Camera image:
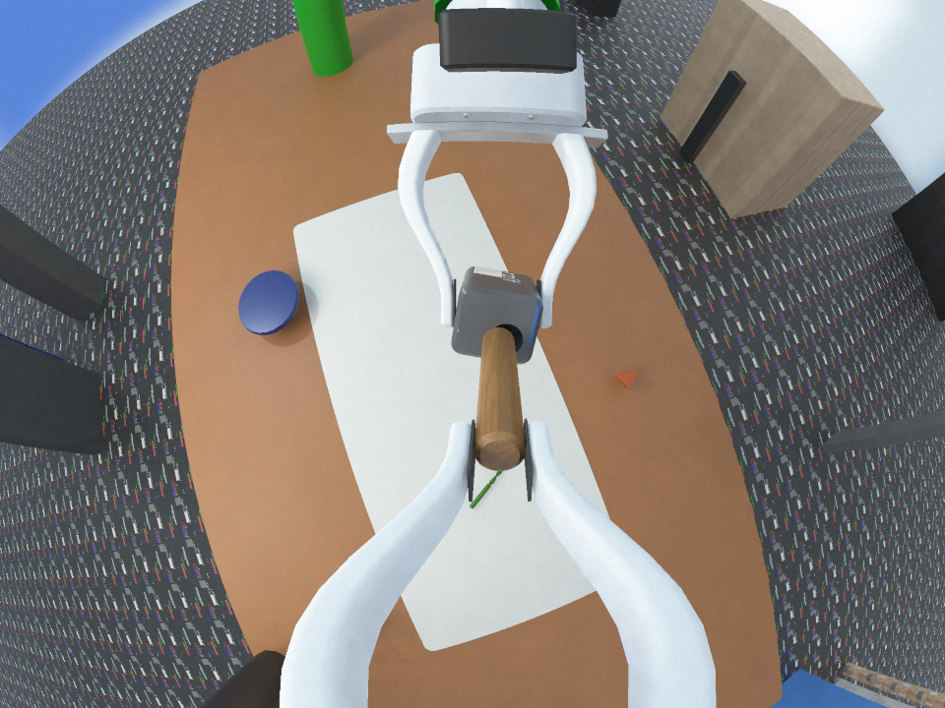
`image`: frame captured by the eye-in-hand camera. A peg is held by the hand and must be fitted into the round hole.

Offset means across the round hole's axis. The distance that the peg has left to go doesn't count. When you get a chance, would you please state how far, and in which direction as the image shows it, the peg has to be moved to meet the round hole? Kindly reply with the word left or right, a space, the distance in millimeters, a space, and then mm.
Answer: right 3.9 mm
